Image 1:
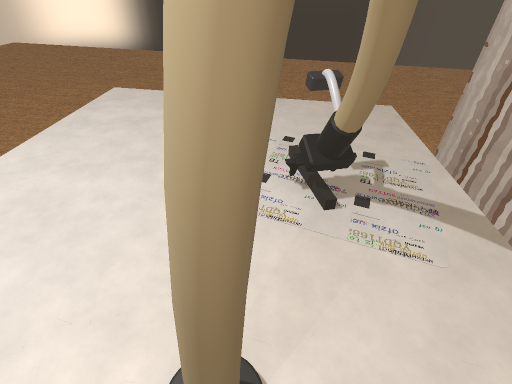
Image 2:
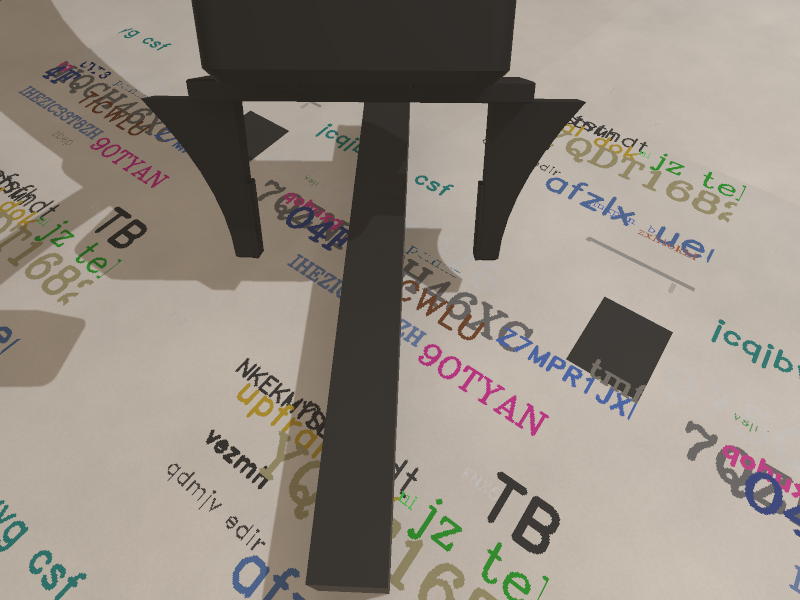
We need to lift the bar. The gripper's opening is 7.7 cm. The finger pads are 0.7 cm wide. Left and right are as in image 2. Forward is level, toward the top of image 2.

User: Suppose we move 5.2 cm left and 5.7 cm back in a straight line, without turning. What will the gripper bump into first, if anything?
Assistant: The bar
